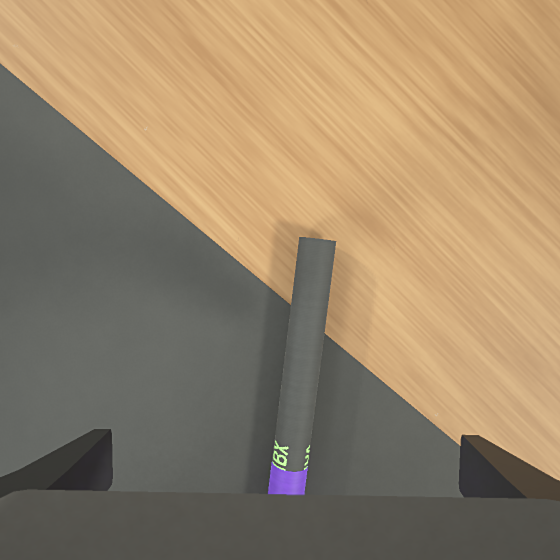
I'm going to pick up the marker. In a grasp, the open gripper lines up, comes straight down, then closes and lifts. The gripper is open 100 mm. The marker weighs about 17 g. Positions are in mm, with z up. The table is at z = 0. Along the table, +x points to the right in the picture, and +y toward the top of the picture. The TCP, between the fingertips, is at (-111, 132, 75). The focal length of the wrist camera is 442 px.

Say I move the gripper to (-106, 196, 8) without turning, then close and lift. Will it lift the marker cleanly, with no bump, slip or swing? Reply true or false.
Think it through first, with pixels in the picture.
Open fingertips: (181, 238) and (414, 240)
Their height above the table: 8 mm
Way in: clear.
The fingers overlap it by 8 mm from their tips.
Width at the pads: 15 mm
Once gripped, the pads press on it head-on.
Weight: about 17 g
Center of mass: (297, 398), 67 mm horizontally from the middle of where it's gripped
The pads can hold that.
Answer: true
